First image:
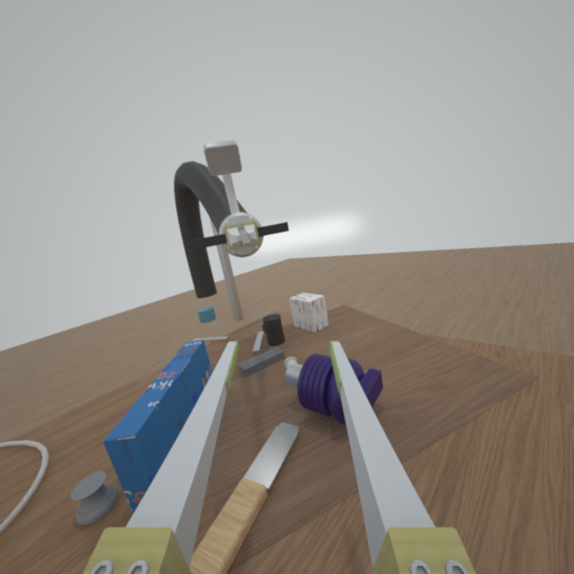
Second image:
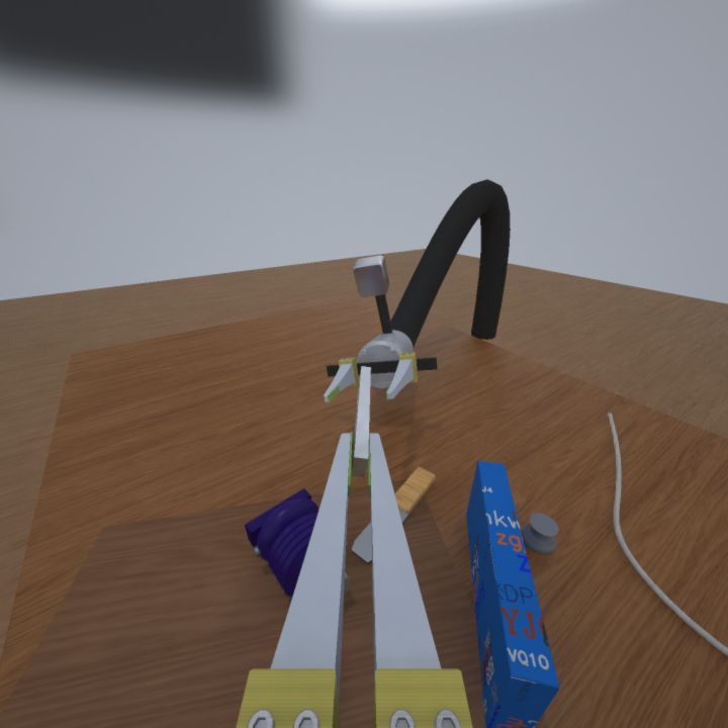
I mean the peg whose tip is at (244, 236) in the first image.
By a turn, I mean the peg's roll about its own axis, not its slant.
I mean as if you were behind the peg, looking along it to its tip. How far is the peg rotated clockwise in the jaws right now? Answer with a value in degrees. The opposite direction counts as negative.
+8.8
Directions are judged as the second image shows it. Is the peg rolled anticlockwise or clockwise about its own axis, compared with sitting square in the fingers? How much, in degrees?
Clockwise, 8.8°
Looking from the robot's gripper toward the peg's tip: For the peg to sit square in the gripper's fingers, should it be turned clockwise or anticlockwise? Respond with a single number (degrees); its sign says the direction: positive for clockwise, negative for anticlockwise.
-8.8
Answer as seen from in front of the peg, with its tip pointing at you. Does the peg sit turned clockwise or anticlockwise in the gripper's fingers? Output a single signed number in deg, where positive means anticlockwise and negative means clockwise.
+8.8
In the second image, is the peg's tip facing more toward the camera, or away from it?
Away
